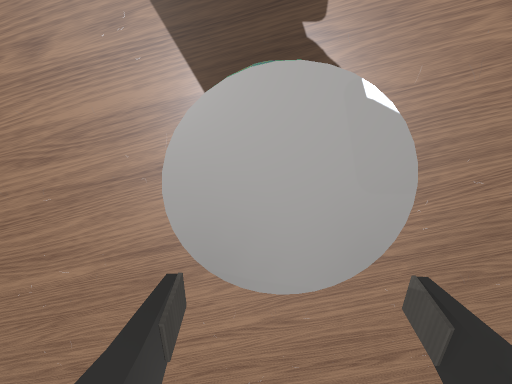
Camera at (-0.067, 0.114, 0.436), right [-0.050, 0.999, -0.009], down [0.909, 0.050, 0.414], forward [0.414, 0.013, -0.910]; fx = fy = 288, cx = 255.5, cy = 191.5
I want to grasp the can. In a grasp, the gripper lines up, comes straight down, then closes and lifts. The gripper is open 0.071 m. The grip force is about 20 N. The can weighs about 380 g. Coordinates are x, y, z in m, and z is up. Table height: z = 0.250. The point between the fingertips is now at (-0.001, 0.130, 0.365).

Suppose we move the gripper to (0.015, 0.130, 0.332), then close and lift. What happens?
It slips out as the fingers close.

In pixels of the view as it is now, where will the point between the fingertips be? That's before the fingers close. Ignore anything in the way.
(284, 263)

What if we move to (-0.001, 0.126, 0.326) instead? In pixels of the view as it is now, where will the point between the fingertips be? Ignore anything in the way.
(277, 226)

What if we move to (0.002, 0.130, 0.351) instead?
(289, 269)

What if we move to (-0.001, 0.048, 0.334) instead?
(91, 227)

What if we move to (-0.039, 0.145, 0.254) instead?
(305, 114)

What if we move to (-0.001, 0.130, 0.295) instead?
(280, 197)

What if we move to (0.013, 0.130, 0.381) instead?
(296, 368)

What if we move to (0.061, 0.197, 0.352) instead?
(426, 380)

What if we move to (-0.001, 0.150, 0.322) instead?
(328, 224)
